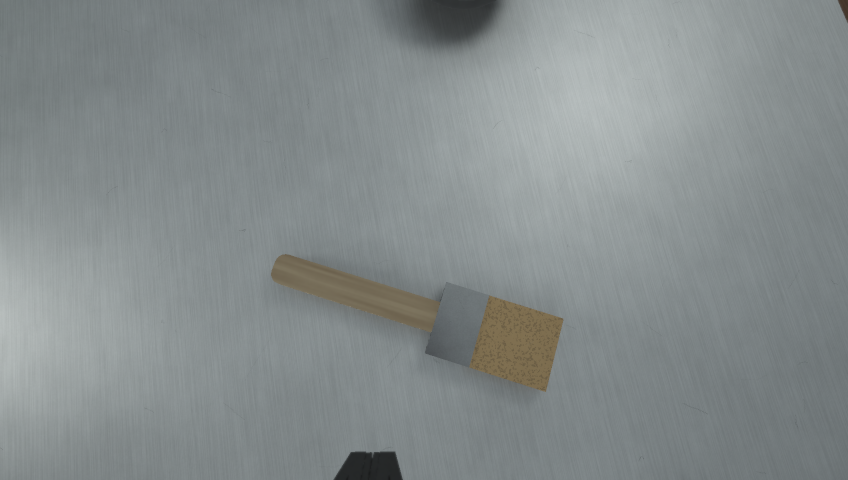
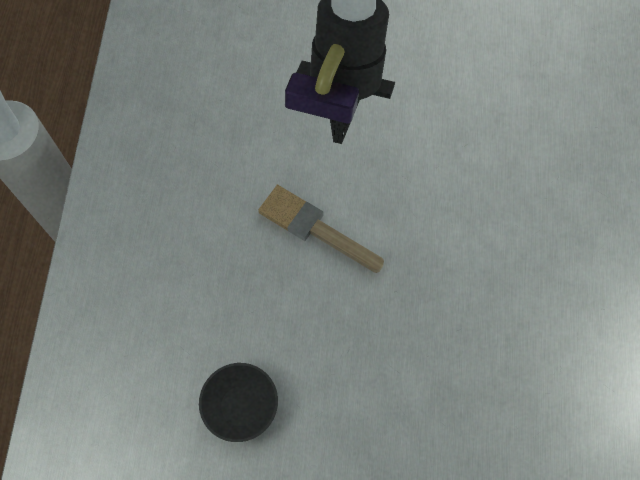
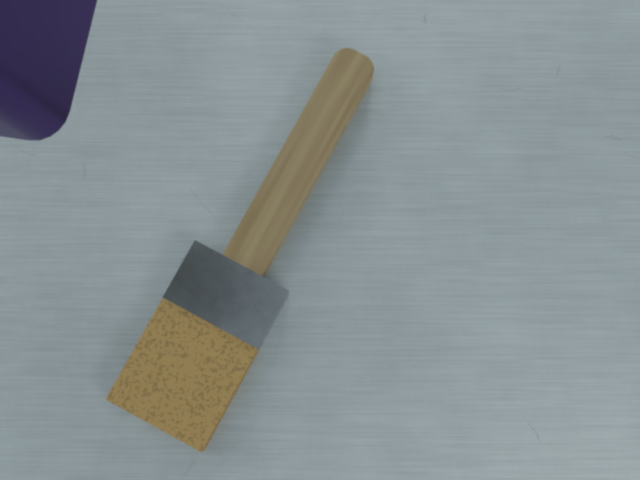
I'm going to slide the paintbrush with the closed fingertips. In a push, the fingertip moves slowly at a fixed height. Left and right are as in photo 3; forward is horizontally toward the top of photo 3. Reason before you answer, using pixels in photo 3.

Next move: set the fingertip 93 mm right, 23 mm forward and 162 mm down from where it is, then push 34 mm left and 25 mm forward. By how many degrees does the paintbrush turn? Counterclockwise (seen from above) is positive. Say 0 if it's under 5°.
Center of mass: [241, 269]
Path: [389, 143] to [307, 83]
Looking along the push, its line passes 77 mm right of the center of mass.
Pushing on the right turns it counterclockwise.
Answer: 13
